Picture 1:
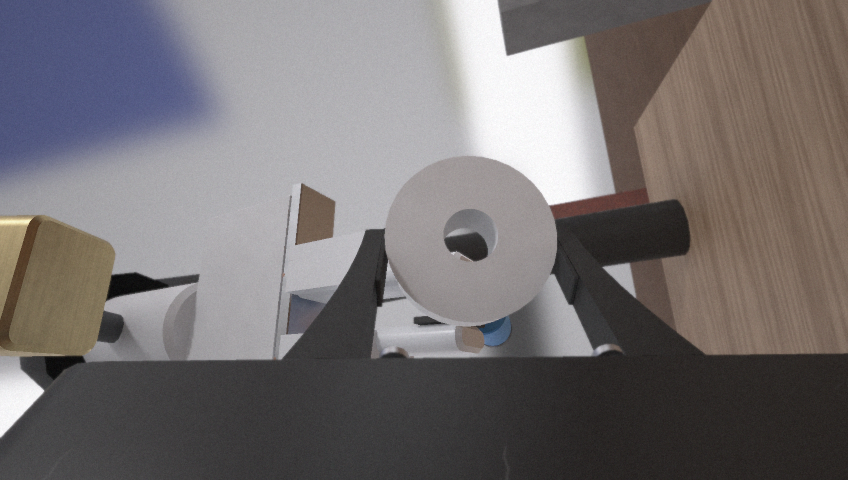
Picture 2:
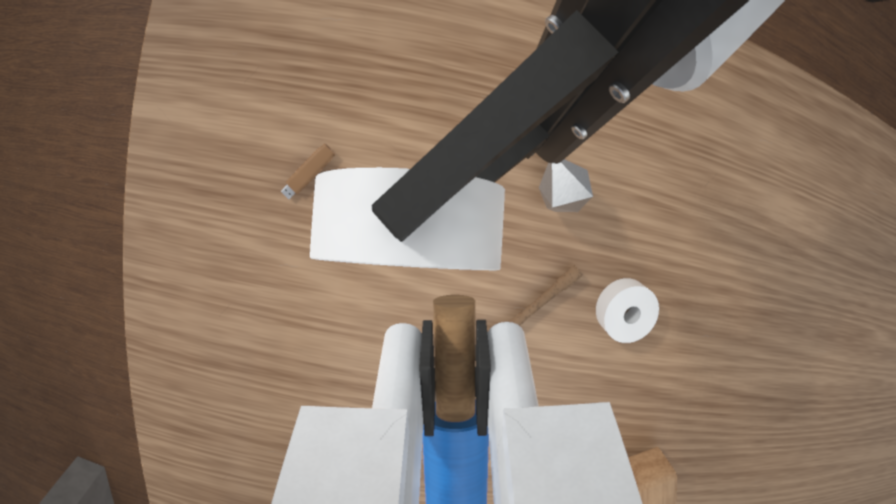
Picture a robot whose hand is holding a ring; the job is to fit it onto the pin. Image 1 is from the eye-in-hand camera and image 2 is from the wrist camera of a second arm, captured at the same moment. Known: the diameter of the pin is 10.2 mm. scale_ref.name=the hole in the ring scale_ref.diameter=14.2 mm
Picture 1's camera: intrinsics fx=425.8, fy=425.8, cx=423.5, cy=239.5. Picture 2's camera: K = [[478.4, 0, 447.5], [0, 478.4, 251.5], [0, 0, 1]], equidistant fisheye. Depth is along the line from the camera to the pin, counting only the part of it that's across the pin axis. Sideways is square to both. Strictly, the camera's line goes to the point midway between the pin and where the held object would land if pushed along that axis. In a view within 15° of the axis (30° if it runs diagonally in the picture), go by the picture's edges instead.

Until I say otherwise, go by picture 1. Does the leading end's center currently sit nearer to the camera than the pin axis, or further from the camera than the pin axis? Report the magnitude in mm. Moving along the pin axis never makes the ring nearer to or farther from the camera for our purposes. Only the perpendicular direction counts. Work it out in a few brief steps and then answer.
Picture 1: leading end at (464, 251), pin at (472, 294)
Picture 2: leading end at (405, 263), pin at (454, 300)
Let g be the gap along the axis, d the offset away from picture 1's camera, and s the offset to the right in picture 1
s ≈ 4.0 mm
In picture 1 it looks 12.3 mm out along the axis: 0.23 g + 0.97 d - 0.06 s = 12.3
In picture 2 it looks 8.7 mm out along the axis: 0.95 g - 0.13 d + 0.28 s = 8.7
Solving: g = 9.4 mm, d = 10.7 mm
=> Further, 10.7 mm
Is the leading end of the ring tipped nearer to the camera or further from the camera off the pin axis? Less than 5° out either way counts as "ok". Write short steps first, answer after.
Leading end at (464, 251)
10 mm back along its center line: (467, 242)
If it were straight, that would be at (459, 240)
The difference has a component of 5.4 px nearer to the camera
At about 3.39 px/mm, that's 5.4 / 3.39 = 1.6 mm
Its rear end leans asin(1.6 / 10) = 9° that way, so its leading end points further from the camera
=> Further
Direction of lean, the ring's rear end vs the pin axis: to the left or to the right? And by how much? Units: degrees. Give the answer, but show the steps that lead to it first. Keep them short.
Leading end at (464, 251)
10 mm back along its center line: (467, 242)
If it were straight, that would be at (459, 240)
The difference has a component of 6.0 px to the right
At about 3.61 px/mm, that's 6.0 / 3.61 = 1.7 mm
Its rear end leans asin(1.7 / 10) = 10° that way, so its leading end points to the left
=> Right, 10°
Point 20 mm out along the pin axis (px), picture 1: (463, 279)
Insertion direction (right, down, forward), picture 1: [0.22, 0.31, 0.92]
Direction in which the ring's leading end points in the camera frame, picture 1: [0.00, 0.25, 0.97]
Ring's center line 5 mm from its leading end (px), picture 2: (406, 242)
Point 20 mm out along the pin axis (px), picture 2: (453, 217)
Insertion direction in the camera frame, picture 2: [0.02, 0.98, 0.21]
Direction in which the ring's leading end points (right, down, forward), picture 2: [-0.06, 1.00, -0.01]
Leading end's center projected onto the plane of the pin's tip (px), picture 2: (406, 302)
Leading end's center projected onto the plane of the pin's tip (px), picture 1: (468, 259)
